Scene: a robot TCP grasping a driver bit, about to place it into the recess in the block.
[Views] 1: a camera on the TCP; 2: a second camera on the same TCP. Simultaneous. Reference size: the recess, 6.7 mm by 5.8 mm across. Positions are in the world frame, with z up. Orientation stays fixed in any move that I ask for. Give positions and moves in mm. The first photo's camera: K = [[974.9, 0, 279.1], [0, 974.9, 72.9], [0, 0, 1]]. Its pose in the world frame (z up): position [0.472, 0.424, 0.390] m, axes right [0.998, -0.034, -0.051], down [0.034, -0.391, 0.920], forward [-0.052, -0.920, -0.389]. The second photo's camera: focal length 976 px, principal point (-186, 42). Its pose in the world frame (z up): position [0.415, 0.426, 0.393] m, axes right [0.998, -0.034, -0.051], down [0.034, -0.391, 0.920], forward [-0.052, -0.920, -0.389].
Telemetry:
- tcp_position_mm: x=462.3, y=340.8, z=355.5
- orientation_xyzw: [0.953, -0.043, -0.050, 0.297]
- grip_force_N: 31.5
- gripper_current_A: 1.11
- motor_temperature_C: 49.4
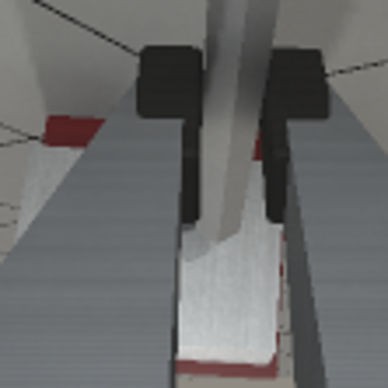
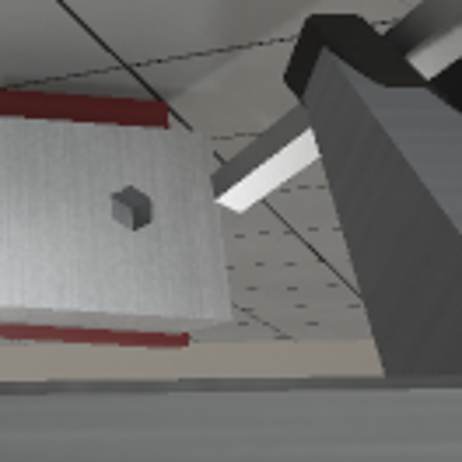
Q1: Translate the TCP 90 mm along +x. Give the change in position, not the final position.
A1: x=90.0, y=0.0, z=0.0
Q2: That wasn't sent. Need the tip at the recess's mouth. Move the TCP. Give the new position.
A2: x=456.3, y=319.4, z=352.9
